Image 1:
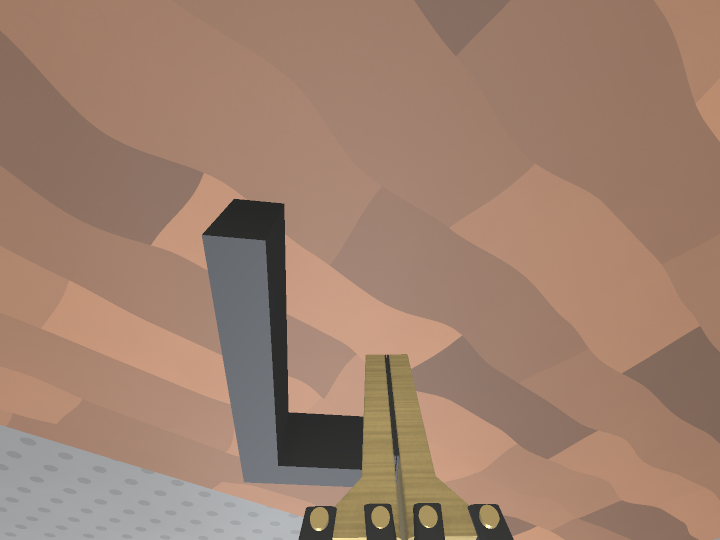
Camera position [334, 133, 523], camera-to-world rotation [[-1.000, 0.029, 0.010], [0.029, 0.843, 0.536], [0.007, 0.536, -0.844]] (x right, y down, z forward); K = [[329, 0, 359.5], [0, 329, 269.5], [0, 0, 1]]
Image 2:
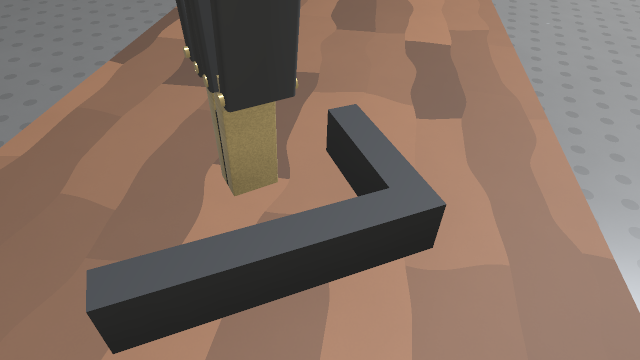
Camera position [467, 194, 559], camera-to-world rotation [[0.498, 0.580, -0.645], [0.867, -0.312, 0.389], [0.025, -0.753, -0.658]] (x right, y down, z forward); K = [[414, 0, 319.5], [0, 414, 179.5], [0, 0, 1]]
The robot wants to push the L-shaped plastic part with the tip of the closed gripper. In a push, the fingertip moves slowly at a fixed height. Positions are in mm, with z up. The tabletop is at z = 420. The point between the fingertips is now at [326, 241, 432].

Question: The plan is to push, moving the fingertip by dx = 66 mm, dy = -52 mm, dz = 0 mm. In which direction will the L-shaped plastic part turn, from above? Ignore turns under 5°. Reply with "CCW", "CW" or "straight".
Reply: CCW
